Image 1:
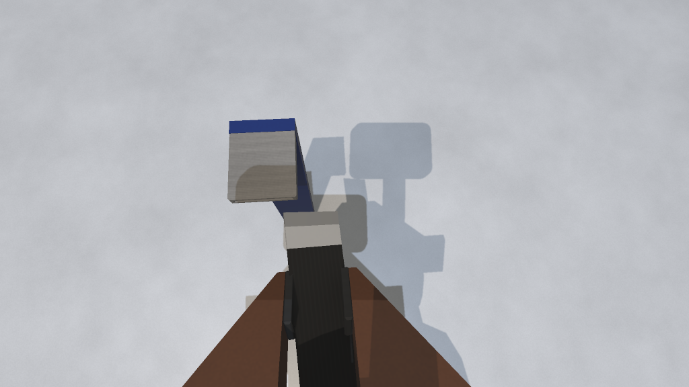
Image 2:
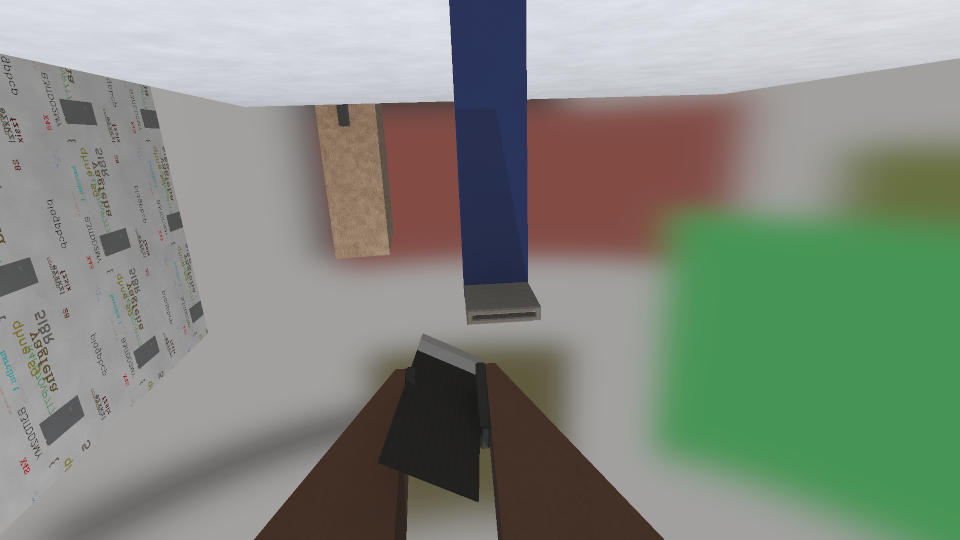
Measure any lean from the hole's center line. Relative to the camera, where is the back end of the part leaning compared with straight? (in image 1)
Away from the camera

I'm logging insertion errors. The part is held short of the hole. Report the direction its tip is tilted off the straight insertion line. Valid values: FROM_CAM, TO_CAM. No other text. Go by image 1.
TO_CAM

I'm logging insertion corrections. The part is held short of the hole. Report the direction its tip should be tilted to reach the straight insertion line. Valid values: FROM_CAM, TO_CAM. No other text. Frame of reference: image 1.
FROM_CAM

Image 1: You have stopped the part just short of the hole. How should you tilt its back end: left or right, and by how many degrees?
Left, 4°

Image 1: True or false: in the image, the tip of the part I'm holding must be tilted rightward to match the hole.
True

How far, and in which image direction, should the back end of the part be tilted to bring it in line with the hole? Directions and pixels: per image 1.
4° to the left

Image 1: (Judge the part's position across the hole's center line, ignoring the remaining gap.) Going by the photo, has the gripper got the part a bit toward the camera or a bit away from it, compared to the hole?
A bit toward the camera, 7.1 mm.

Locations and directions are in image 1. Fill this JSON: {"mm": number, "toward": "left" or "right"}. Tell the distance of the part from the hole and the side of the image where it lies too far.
{"mm": 13.9, "toward": "right"}
